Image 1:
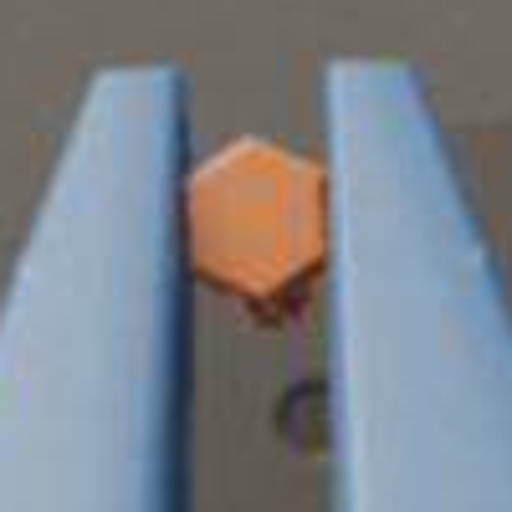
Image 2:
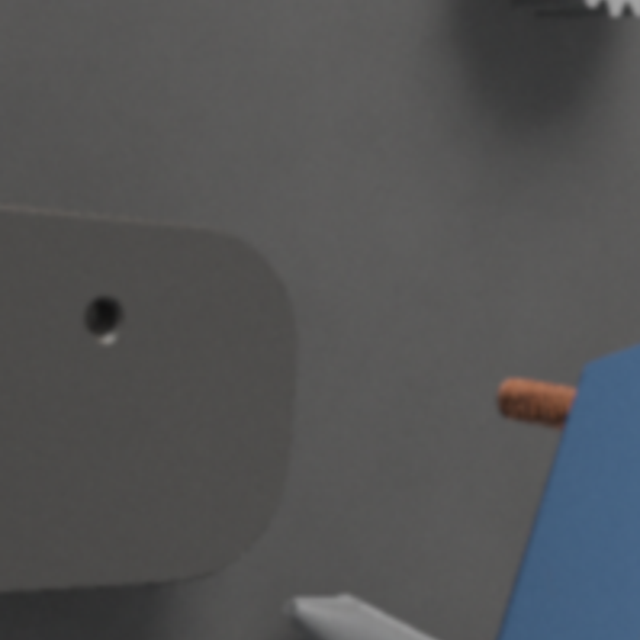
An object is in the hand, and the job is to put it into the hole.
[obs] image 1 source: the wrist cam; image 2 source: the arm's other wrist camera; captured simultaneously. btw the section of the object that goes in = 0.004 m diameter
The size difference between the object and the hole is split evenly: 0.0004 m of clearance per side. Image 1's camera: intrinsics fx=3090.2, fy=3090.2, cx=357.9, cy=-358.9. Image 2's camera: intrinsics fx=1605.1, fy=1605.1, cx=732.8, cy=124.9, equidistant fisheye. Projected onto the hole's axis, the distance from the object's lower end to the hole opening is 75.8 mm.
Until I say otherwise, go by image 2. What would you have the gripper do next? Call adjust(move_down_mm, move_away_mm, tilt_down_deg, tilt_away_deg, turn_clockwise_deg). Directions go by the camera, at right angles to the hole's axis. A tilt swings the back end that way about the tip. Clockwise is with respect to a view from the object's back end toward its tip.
adjust(0.3, 0.0, 0, 0, 0)
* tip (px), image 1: [275, 291]
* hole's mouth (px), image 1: [316, 419]
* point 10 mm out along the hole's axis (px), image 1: [312, 407]
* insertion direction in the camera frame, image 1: [0.01, 0.32, 0.95]
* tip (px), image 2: [511, 399]
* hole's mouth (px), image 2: [104, 319]
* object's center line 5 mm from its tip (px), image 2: [549, 406]
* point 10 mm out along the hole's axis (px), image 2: [143, 328]
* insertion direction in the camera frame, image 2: [-0.79, -0.01, 0.61]
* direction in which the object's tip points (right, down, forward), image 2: [-0.79, -0.02, 0.61]
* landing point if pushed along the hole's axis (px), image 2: [104, 317]
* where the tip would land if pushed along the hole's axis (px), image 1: [314, 415]

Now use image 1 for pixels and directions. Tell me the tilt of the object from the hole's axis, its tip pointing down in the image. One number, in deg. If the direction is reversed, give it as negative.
0

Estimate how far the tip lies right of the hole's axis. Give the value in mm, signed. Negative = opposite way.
-0.1
